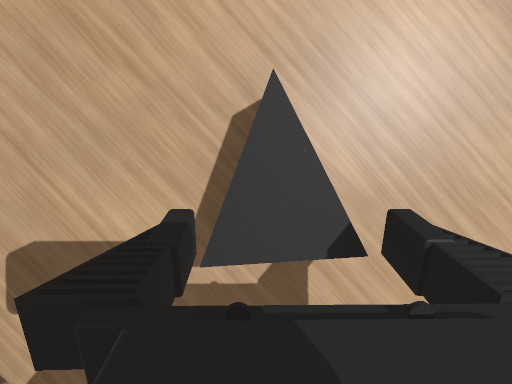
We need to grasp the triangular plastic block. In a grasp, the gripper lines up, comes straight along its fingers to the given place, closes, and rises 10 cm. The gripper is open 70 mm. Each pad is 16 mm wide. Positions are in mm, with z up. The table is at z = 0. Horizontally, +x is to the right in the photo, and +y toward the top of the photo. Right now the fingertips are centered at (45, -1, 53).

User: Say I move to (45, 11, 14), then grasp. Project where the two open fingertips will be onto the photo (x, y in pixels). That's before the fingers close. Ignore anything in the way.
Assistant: (209, 194) and (348, 194)

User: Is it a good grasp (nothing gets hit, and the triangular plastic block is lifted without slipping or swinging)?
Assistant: Yes.

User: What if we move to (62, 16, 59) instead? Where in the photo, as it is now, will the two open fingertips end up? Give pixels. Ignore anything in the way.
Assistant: (240, 187) and (438, 187)

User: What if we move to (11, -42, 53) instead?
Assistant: (104, 341) and (290, 339)

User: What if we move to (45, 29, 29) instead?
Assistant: (204, 154) and (361, 154)

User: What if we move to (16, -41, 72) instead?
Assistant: (91, 372) and (316, 369)
